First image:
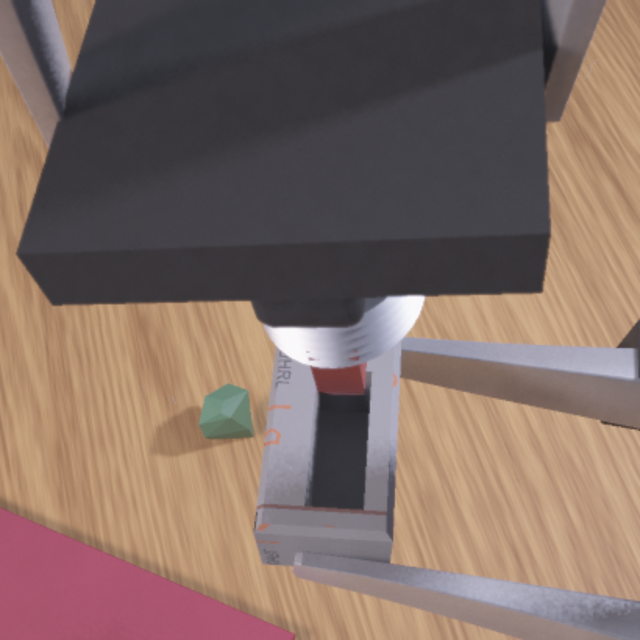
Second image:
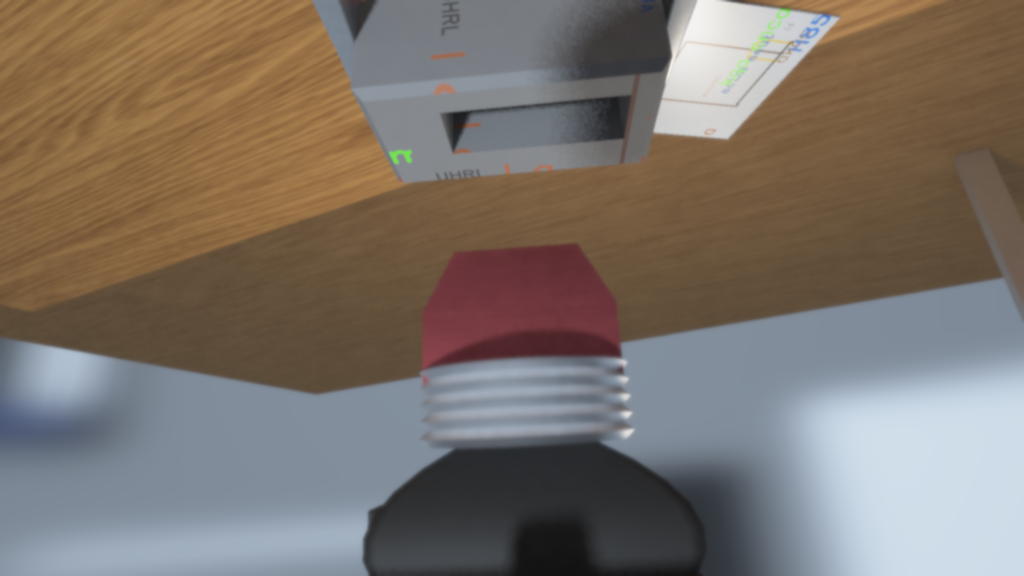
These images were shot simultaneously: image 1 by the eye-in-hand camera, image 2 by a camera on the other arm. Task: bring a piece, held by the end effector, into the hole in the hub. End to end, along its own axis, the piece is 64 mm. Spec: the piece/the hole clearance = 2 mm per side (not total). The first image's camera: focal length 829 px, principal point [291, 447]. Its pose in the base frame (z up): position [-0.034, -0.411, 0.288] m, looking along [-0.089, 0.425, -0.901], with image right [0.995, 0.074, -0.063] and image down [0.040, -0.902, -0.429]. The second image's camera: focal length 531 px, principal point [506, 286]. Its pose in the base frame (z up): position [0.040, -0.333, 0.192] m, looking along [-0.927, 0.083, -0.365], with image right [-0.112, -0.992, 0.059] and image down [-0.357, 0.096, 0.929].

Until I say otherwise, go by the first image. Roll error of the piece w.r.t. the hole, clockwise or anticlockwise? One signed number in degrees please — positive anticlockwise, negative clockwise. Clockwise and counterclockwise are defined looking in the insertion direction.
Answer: -1
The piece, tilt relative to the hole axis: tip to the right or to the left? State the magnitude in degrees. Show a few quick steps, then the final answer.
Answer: Tip at [353, 350]
50 mm back along its center line: [311, 143]
If it were straight, that would be at [355, 142]
The difference has a component of 43.6 px to the left
At about 7.53 px/mm, that's 43.6 / 7.53 = 5.8 mm
Its rear end leans asin(5.8 / 50) = 7° that way, so its tip points to the right
Answer: Right, 7°
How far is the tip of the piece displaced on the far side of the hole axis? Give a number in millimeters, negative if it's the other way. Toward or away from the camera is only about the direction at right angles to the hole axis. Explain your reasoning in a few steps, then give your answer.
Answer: The first image: tip at [353, 350], hole at [339, 436]
The second image: tip at [516, 252], hole at [536, 126]
Let g be the gap along the axis, d the offset away from the first image's camera, and s the offset to the right in the first image
s ≈ 2.8 mm
In the first image it looks 15.9 mm out along the axis: 0.46 g + 0.89 d - 0.02 s = 15.9
In the second image it looks 19.1 mm out along the axis: 0.79 g + 0.04 d - 0.61 s = 19.1
Solving: g = 26.1 mm, d = 4.4 mm
Answer: 4.4
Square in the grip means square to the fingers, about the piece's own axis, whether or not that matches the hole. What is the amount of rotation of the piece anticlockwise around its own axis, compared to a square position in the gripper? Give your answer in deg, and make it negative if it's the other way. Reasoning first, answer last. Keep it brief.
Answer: Across its tip, its midline runs from [339, 350] to [367, 350]
Square in the fingers, that would run from [339, 352] to [367, 348]
So it's rolled about 8° clockwise
Answer: -8
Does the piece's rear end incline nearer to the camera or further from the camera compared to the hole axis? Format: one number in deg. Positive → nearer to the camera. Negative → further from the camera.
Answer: -1
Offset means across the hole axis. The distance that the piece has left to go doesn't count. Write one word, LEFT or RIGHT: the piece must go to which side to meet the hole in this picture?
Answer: LEFT
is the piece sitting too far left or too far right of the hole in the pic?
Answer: too far right
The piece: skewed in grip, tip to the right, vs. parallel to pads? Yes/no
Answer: Yes
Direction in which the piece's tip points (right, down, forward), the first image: [0.18, 0.45, 0.87]
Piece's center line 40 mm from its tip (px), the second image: [531, 521]
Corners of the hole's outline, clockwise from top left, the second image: [439, 113], [631, 94], [623, 138], [453, 154]
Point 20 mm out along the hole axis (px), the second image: [543, 223]
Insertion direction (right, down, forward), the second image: [-0.04, -0.93, 0.36]
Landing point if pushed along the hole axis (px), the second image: [509, 120]
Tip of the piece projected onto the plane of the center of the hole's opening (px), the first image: [352, 417]
